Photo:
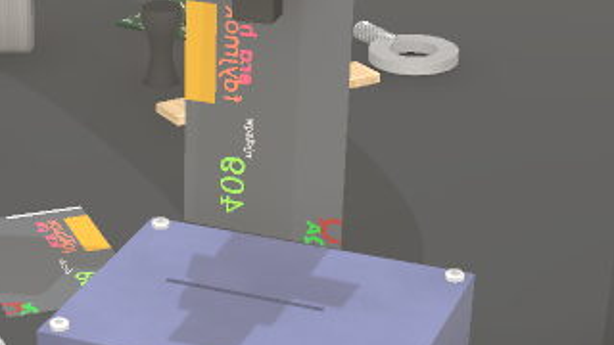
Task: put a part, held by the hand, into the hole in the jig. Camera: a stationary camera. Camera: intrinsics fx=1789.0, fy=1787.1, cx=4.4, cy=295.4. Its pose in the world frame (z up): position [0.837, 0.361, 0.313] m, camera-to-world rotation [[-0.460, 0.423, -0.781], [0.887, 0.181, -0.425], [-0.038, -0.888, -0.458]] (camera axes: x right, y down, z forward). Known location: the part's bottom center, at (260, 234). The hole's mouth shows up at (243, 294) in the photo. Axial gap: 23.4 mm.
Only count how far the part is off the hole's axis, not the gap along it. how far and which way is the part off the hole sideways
5.0 mm right
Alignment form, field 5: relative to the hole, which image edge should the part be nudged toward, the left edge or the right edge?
Left edge
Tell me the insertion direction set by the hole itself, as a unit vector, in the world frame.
[0.00, 0.00, -1.00]
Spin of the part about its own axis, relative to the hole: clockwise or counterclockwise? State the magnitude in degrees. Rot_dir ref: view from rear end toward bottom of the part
Clockwise, 1°
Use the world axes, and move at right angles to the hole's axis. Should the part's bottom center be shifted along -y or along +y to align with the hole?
-y
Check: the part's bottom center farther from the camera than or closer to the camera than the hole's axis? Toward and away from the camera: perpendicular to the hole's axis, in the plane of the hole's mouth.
Closer
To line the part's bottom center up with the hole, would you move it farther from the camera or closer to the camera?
Farther
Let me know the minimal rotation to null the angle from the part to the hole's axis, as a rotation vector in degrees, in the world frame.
[0, 0, 0]
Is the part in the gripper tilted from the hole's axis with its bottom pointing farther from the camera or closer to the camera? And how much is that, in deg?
0°
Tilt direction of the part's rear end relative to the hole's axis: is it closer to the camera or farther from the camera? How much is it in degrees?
0°
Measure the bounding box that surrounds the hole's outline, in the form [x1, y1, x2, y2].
[165, 278, 325, 311]
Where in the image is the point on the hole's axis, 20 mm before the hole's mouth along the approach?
(245, 240)
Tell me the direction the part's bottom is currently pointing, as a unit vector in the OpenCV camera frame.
[0.04, 0.89, 0.46]
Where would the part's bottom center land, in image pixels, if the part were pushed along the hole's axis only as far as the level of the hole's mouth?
(258, 298)
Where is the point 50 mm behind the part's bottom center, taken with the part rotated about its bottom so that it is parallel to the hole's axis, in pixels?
(265, 91)
